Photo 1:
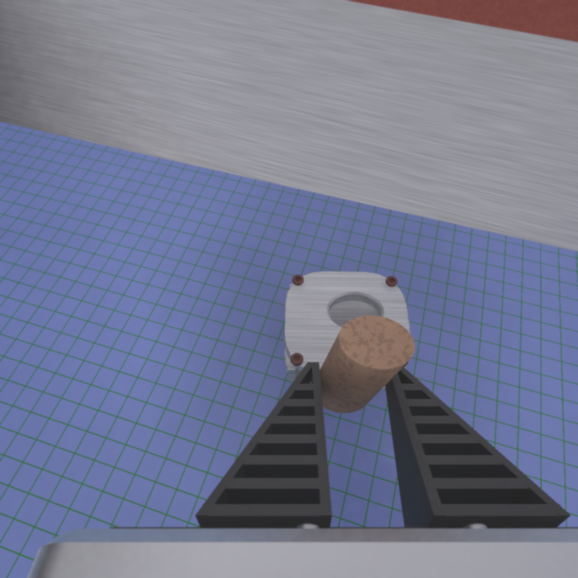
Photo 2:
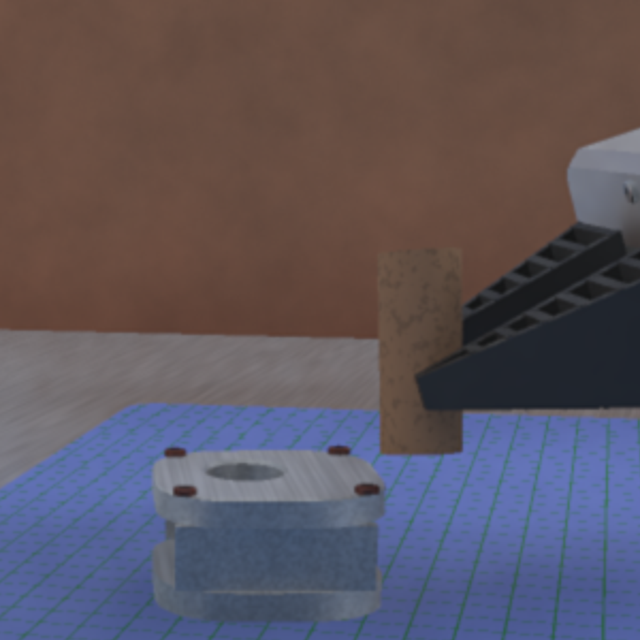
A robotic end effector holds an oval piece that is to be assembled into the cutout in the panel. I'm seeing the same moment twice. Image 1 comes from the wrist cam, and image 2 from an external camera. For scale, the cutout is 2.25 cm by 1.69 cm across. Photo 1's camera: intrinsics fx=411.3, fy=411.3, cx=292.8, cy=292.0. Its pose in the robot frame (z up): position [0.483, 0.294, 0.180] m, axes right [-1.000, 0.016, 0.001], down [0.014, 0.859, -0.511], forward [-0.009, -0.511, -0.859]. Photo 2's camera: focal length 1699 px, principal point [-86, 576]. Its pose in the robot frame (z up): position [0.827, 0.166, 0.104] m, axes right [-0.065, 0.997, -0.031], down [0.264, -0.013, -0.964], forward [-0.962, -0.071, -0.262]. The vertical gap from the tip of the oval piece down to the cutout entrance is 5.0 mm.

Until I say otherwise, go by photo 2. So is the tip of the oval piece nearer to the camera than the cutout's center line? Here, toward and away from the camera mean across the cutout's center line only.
yes

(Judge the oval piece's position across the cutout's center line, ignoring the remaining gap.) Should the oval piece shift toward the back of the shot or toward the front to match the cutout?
Toward the back

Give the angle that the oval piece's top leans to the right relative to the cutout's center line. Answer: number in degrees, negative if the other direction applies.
-3

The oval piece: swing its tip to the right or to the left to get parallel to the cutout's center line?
left

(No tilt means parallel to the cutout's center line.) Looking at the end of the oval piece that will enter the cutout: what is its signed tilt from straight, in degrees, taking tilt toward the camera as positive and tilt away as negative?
8°

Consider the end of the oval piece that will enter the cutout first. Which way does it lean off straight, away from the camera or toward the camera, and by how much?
Toward the camera, 8°

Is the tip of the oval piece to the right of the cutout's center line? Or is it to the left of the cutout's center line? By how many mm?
right, 37 mm

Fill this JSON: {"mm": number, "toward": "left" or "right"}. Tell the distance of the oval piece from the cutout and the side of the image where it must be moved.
{"mm": 37, "toward": "left"}

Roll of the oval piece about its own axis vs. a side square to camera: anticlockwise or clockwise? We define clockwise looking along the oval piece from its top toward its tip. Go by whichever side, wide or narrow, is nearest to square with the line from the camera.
anticlockwise
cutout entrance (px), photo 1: [355, 310]
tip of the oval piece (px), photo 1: [341, 390]
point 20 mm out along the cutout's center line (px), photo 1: [362, 285]
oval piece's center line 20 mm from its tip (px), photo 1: [356, 370]
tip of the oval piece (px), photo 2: [421, 452]
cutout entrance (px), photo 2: [244, 469]
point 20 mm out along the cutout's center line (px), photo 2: [246, 379]
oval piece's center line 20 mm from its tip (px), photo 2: [420, 358]
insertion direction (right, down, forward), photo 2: [0.03, 0.96, 0.26]
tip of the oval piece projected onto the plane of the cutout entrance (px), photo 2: [420, 475]
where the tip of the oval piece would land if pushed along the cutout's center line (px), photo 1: [340, 394]

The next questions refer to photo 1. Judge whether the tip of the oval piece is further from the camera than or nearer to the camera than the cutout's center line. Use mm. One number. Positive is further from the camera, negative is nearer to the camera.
-37

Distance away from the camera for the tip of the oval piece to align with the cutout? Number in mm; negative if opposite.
37

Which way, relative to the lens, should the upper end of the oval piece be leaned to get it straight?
Toward the lens

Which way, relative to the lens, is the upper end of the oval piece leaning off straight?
Away from the lens
